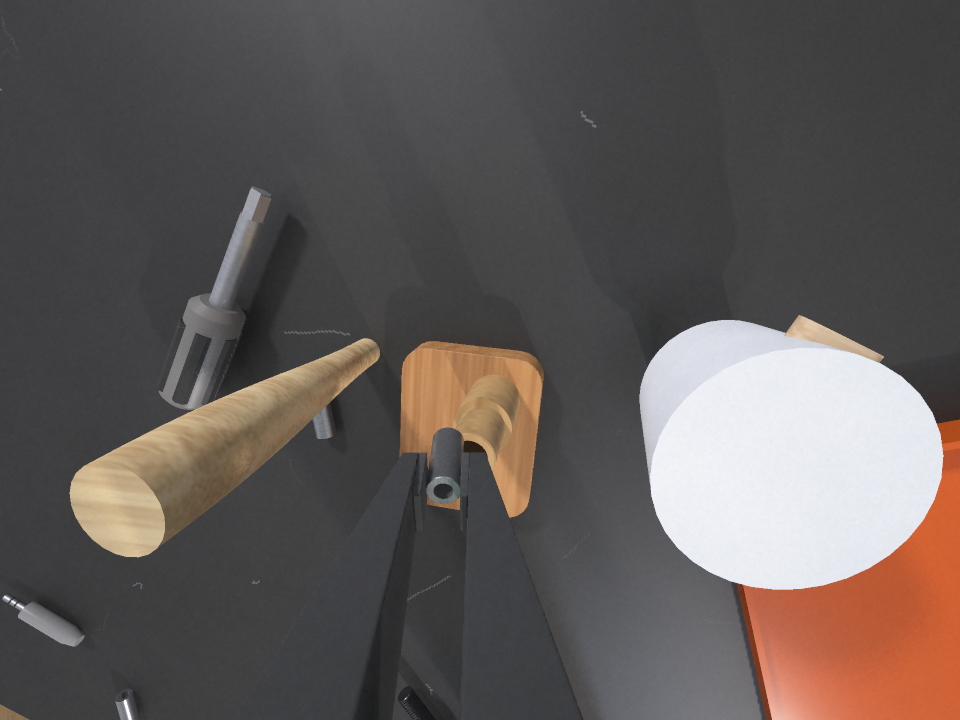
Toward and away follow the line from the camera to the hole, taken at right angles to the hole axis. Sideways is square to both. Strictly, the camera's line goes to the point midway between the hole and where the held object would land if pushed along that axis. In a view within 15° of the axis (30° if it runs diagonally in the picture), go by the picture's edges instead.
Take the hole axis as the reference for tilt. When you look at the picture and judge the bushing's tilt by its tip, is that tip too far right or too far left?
The tip is too far left.
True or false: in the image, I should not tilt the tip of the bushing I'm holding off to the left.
True
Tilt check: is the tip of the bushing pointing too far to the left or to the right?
left
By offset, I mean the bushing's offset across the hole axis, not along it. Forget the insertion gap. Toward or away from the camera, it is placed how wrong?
Too much toward the camera
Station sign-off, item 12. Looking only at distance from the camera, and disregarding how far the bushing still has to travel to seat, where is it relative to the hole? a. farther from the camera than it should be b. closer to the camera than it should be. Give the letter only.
b
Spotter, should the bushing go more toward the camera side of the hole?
No
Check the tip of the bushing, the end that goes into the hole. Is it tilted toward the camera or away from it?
Toward the camera
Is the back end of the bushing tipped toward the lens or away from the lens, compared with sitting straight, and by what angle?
Away from the lens, 6.4°
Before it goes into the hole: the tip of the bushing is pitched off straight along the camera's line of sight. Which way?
Toward the lens
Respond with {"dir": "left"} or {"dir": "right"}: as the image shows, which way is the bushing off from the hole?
{"dir": "left"}
